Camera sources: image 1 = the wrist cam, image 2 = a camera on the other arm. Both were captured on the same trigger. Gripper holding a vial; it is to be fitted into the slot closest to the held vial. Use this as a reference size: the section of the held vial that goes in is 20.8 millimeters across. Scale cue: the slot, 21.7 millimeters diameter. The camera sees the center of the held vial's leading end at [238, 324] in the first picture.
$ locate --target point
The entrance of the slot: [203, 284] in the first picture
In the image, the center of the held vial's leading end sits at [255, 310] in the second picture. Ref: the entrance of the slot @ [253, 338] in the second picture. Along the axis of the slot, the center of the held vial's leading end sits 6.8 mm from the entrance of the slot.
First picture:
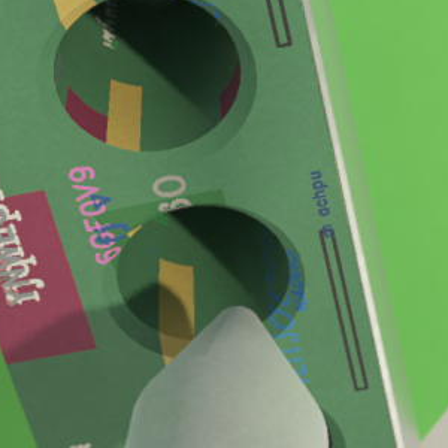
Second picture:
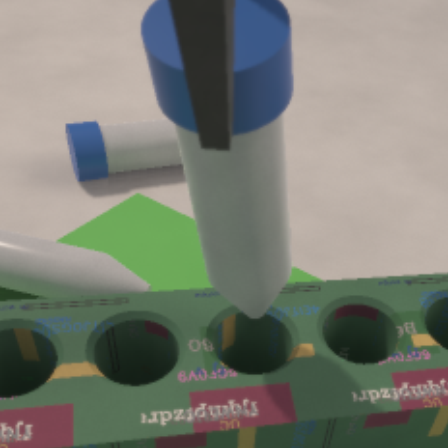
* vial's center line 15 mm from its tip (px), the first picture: [230, 413]
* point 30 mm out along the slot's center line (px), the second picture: [259, 259]
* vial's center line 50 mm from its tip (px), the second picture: [236, 172]
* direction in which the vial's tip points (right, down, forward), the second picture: [-0.02, 0.50, 0.86]
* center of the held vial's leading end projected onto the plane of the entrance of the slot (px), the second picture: [254, 326]
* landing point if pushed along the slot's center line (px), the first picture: [235, 284]
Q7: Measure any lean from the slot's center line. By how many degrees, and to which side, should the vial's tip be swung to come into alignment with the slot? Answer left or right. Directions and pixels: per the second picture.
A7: 7 degrees, left
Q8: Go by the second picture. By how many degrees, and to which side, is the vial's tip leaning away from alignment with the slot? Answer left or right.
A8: 7 degrees, right
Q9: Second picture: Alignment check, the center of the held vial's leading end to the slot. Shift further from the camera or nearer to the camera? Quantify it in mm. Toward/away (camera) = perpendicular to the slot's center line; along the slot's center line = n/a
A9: nearer, 4 mm
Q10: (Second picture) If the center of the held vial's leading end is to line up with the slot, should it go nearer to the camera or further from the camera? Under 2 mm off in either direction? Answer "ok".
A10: nearer
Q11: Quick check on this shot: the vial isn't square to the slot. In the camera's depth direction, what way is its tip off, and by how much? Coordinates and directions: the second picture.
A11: Away from the camera, 6°
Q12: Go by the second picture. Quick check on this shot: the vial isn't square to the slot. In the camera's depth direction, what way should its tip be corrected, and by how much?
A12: Toward the camera, 6°
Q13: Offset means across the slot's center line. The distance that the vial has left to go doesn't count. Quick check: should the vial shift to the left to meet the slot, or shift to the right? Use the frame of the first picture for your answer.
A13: It should shift to the left.
